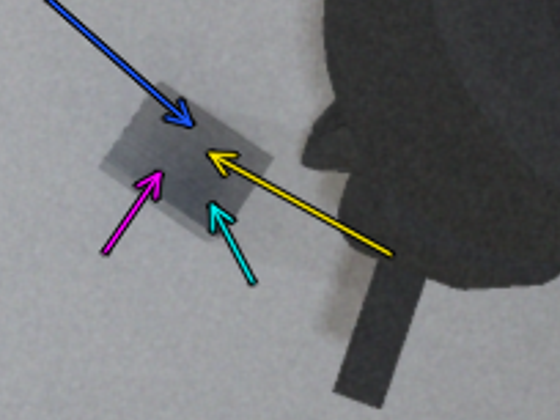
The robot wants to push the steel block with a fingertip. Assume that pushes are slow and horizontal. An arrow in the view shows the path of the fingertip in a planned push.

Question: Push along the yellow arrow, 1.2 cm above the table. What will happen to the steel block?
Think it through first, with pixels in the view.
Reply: The push goes from (390, 254) to (211, 154).
In the view, it goes mostly left.
The center of mass is at (183, 163).
The push's line passes above the center of mass.
Pushing left, above the center of mass, turns it counterclockwise.
Answer: It slides, and turns counterclockwise by about 20° (seen from above).
